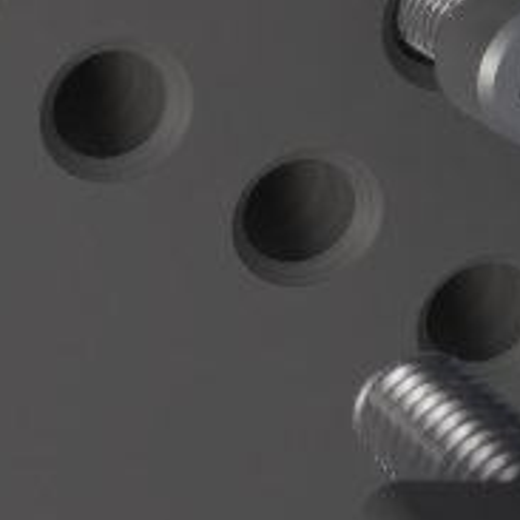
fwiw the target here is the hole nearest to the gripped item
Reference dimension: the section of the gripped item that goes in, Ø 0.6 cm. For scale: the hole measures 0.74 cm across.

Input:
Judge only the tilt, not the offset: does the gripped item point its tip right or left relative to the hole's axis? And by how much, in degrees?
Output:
0 degrees
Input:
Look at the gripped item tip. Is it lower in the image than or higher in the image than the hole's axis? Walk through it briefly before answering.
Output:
Tip at (413, 405), hole at (116, 111)
Gap along the axis ≈ 40.3 mm
Pushed straight in, it lands at (111, 126)
Its miss has a component of 15.1 px down in the image
Scale that way ≈ 14.96 px/mm
Offset = 15.1 / 14.96 = 1.0 mm
Answer: lower
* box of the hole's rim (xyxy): [58, 56, 174, 164]
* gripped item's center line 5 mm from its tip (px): (467, 455)
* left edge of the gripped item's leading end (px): (351, 405)
